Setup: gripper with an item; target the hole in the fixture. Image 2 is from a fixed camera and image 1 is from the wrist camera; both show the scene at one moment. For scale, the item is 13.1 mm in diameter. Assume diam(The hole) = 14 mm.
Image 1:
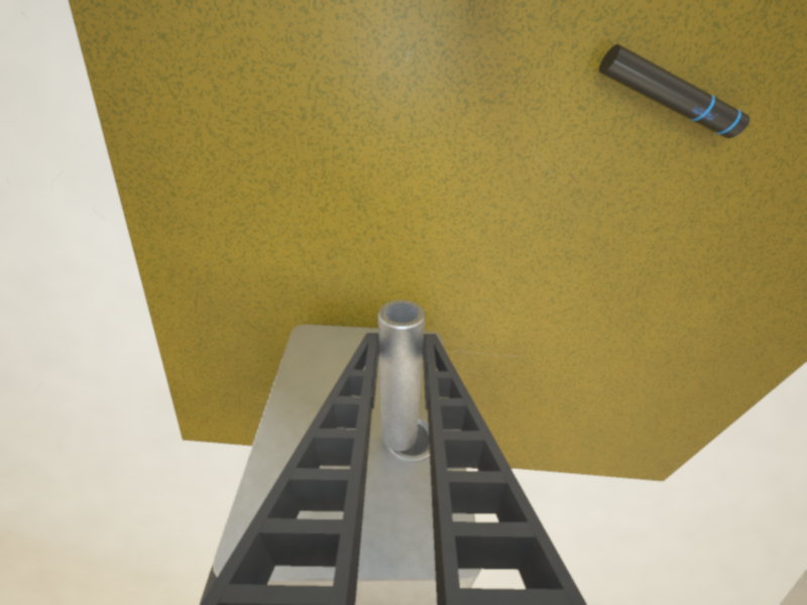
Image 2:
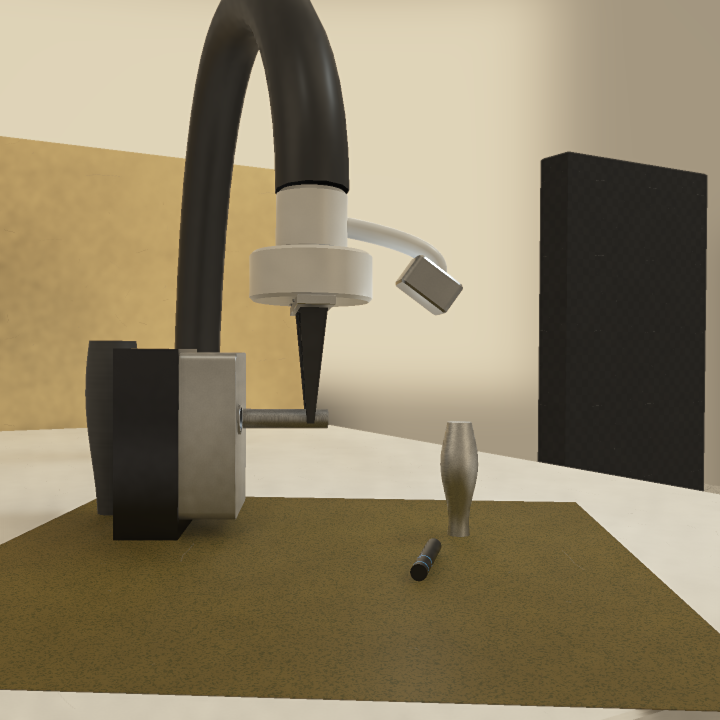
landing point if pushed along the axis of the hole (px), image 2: (241, 418)
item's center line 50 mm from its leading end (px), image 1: (401, 331)
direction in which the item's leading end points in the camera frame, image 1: [-0.02, 0.81, 0.58]
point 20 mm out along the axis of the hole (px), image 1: (417, 400)
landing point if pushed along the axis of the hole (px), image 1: (399, 436)
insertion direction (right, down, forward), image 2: [-1.00, -0.01, -0.05]
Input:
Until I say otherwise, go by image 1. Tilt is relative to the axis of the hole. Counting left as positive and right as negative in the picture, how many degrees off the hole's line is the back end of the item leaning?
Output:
4°
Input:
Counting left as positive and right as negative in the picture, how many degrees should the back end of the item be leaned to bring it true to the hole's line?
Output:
-4°
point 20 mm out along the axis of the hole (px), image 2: (271, 419)
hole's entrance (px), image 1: (411, 435)
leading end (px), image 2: (242, 418)
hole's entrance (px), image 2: (241, 419)
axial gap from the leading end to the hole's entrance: 0.0007 m
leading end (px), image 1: (399, 434)
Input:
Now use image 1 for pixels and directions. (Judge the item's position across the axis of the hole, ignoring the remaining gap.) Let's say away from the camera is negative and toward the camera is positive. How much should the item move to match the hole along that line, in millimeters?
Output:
-1.1 mm
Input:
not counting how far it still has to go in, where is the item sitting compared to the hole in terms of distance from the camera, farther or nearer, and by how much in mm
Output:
nearer, 1.1 mm
